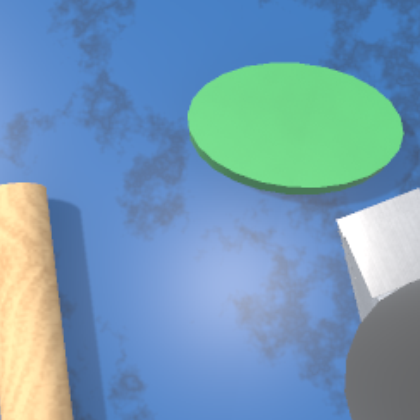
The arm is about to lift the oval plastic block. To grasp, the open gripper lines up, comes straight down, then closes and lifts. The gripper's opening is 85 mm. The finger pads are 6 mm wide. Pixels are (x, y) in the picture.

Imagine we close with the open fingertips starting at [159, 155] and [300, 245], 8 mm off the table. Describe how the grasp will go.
The fingers miss it, and close on air.
